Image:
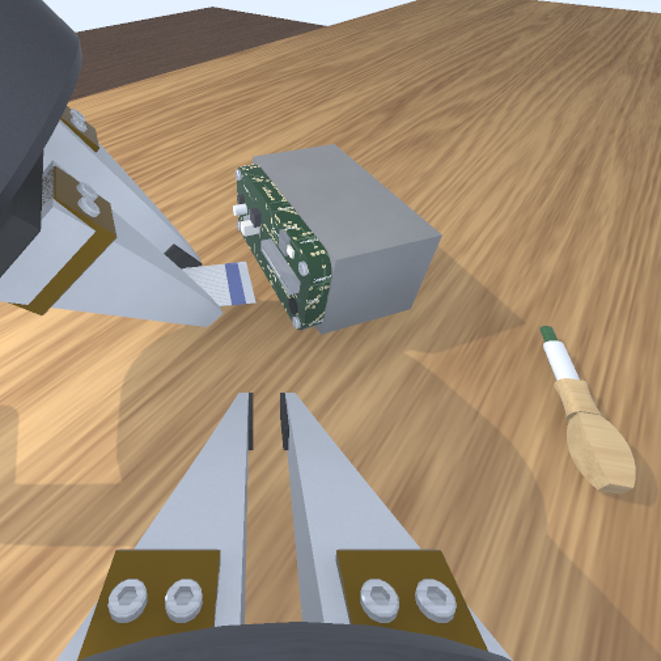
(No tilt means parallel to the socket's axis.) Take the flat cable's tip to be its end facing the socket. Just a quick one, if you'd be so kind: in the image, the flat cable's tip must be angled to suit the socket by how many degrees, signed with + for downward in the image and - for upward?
-7°
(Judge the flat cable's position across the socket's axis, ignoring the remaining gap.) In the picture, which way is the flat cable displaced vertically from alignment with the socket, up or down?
Down
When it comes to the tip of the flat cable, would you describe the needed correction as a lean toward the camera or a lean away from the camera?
Away
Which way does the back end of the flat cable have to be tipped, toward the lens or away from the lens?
Toward the lens
